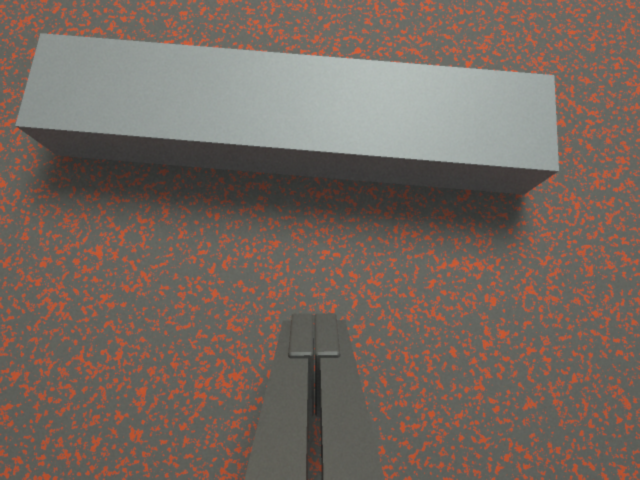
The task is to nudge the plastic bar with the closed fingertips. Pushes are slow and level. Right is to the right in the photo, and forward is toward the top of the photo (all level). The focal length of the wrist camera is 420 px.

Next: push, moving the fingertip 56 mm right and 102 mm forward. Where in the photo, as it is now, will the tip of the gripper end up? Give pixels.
[490, 12]

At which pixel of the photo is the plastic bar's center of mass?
[293, 117]

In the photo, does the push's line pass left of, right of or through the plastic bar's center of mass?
Right of it

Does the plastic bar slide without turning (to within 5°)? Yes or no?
No
